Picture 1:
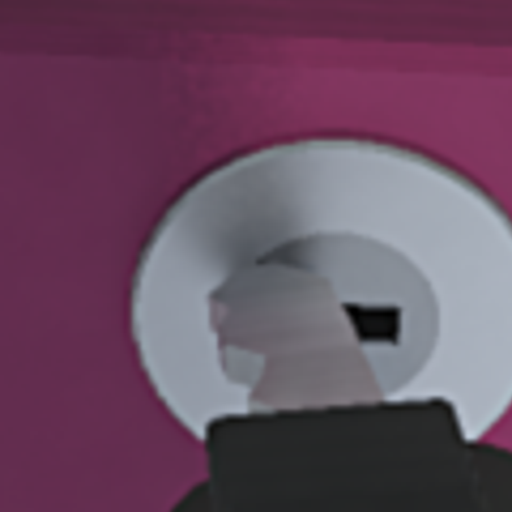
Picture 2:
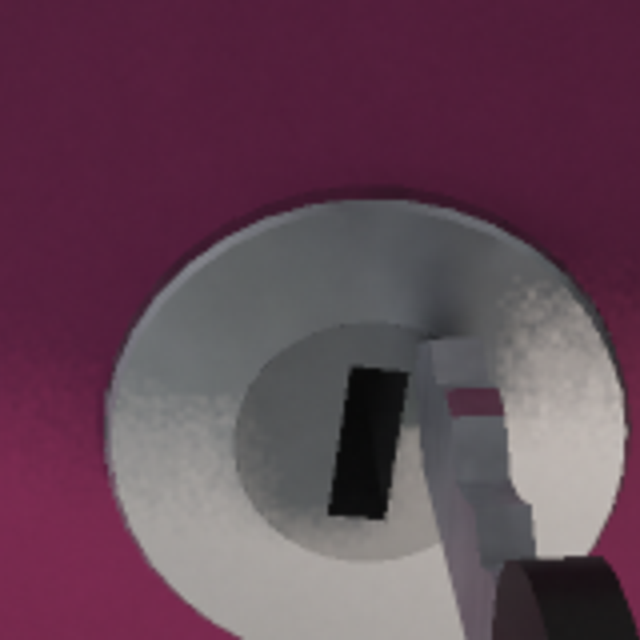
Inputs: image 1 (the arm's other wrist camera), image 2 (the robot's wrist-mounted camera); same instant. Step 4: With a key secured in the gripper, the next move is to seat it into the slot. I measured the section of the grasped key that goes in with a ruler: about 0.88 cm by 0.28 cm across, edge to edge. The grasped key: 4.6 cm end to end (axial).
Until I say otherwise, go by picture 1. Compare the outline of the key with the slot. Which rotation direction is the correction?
Clockwise

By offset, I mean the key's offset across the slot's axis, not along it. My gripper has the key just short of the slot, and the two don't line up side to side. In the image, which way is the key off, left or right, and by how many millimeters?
Left, 5.0 mm

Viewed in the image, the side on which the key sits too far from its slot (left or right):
Left

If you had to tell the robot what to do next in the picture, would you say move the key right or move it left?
I'd say move it right.

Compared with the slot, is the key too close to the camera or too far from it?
Too close

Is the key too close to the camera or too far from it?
Too close

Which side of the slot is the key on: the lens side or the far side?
the lens side

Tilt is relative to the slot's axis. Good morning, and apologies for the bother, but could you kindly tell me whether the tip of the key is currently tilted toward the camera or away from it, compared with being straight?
Away

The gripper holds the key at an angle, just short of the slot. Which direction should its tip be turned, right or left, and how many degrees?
Right, 10.0 degrees

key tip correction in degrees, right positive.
10.0

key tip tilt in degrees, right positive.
-10.0
